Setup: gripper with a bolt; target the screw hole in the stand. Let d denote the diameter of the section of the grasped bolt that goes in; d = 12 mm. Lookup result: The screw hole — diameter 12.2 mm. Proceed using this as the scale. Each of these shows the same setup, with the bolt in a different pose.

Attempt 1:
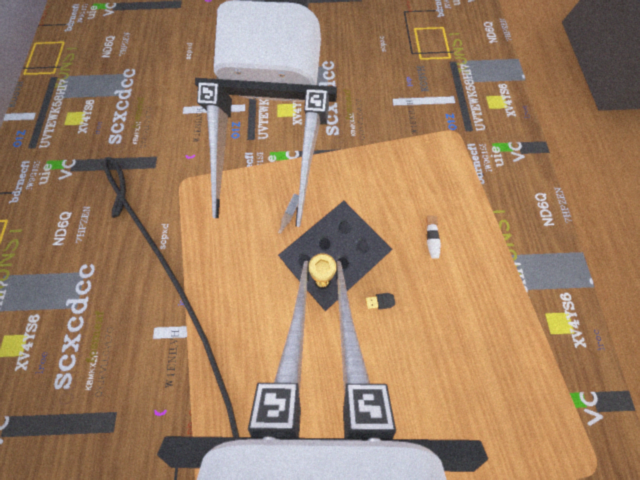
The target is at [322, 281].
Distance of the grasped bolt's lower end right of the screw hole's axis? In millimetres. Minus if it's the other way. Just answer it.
0

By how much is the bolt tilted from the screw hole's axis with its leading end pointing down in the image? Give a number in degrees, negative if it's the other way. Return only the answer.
0

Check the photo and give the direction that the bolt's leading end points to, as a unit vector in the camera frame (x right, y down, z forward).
[0.01, 0.28, 0.96]

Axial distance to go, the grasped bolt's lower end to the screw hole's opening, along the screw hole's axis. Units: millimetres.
Unclear from nearly end-on: roughly 0 to 12 mm. A look from the side would help.

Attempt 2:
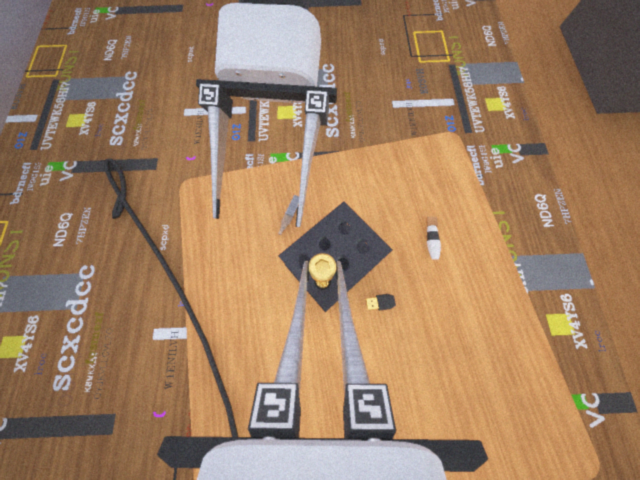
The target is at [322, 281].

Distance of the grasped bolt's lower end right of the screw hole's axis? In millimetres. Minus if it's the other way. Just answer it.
0

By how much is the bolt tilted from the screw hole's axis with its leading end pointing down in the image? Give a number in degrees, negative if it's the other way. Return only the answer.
0

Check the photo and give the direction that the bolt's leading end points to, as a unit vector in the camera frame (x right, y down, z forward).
[0.01, 0.28, 0.96]

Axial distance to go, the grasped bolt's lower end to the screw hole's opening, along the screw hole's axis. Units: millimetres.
Unclear from nearly end-on: roughly 0 to 12 mm. A look from the side would help.

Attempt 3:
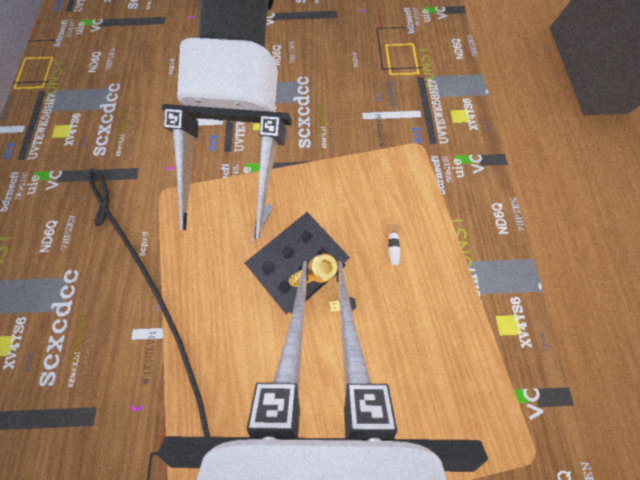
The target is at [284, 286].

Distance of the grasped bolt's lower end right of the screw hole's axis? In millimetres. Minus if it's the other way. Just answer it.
14

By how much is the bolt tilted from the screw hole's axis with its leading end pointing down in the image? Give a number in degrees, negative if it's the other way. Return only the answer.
0

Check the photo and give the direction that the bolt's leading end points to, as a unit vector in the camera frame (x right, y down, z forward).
[-0.35, 0.26, 0.90]

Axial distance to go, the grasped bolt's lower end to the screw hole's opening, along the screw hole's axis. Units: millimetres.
Unclear from nearly end-on: roughly 12 to 41 mm. A look from the side would help.

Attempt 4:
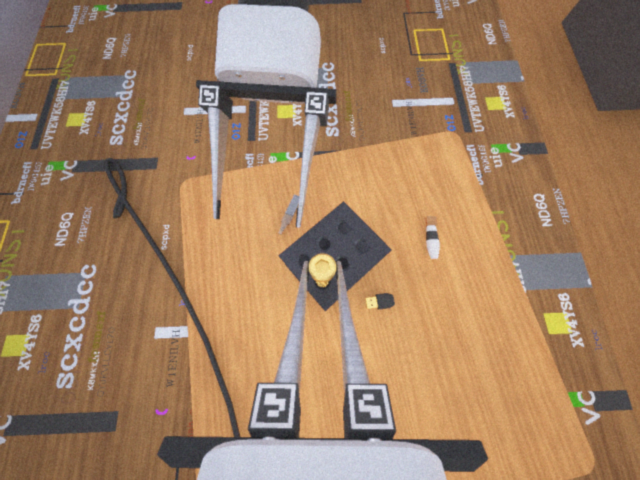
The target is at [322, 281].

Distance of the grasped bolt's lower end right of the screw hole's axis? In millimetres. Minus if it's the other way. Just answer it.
0

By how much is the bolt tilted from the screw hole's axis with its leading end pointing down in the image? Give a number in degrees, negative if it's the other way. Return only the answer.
0

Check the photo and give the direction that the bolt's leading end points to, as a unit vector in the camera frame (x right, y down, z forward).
[0.01, 0.28, 0.96]

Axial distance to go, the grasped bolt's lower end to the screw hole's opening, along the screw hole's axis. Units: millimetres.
Unclear from nearly end-on: roughly 0 to 14 mm. A look from the side would help.

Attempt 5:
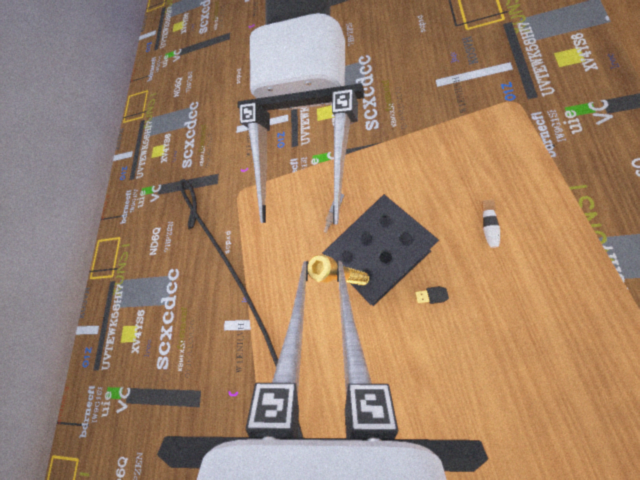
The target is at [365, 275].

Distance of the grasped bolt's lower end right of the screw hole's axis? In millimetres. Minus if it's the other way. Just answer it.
-2

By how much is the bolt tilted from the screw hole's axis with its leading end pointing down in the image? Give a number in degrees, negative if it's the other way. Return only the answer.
0

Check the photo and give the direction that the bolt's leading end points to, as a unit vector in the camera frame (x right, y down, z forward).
[0.52, 0.22, 0.82]

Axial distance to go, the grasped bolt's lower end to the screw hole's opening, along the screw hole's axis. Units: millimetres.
Unclear from nearly end-on: roughly 0 to 25 mm. A look from the side would help.

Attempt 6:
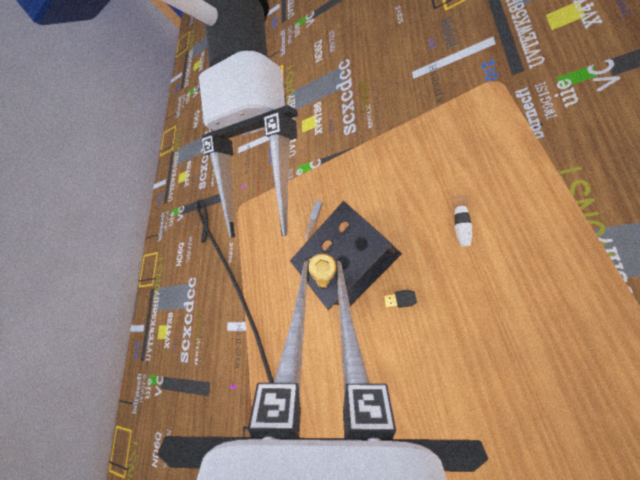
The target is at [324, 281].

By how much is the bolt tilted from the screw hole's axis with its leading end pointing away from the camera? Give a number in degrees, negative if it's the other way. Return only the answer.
27

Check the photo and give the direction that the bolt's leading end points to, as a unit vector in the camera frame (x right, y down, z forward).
[0.01, 0.28, 0.96]

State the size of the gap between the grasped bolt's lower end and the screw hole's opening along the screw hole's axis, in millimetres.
14 mm

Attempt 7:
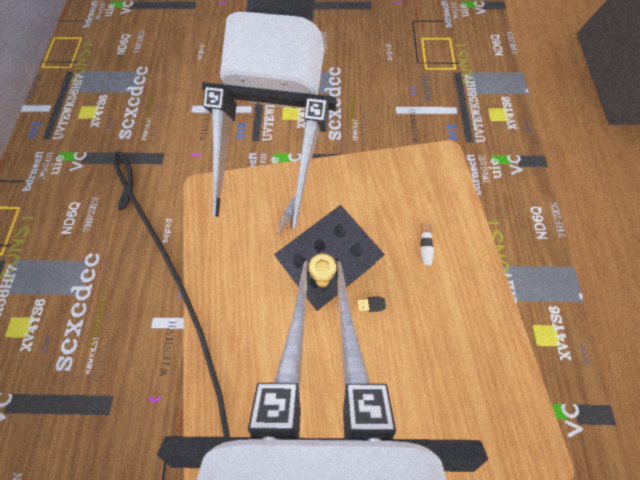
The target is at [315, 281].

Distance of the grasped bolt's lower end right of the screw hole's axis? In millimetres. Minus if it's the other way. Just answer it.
7

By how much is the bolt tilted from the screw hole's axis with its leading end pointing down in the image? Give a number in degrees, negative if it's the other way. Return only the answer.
0

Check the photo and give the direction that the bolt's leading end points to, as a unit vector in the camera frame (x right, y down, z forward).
[0.01, 0.28, 0.96]

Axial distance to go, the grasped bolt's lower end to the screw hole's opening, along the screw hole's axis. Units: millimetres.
Unclear from nearly end-on: roughly 0 to 22 mm. A look from the side would help.

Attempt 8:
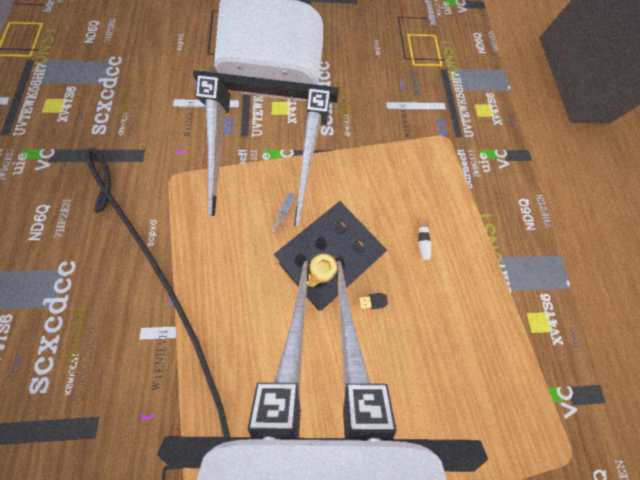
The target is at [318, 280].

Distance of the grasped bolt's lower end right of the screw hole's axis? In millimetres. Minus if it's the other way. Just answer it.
-7

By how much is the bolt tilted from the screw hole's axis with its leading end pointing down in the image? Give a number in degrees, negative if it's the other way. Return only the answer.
0

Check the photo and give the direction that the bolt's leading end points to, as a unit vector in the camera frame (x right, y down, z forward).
[-0.14, 0.27, 0.95]

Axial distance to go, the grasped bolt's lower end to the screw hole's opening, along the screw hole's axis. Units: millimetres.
Unclear from nearly end-on: roughly 0 to 12 mm. A look from the side would help.
